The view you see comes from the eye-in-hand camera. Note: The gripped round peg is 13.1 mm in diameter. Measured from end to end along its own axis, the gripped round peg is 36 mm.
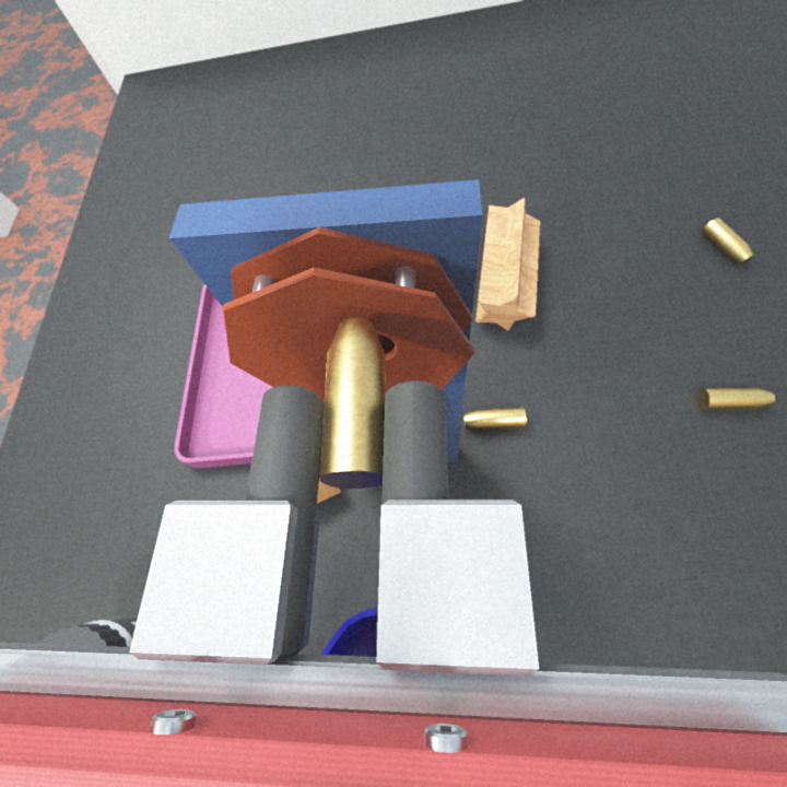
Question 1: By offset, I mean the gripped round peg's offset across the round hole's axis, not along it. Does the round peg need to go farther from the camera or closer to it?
Farther from the camera, by 15 mm.
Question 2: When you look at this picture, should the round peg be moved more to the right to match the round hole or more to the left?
right
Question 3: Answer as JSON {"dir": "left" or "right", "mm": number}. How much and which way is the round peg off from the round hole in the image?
{"dir": "left", "mm": 3}
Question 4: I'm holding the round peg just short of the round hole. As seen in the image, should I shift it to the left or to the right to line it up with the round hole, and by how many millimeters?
To the right, 3 mm
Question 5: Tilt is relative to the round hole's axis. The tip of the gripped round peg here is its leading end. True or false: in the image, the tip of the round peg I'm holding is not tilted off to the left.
False
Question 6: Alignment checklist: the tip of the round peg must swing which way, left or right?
right
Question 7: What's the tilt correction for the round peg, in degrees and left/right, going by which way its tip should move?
2° right
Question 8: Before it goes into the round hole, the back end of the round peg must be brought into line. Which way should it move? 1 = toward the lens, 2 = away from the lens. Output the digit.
2
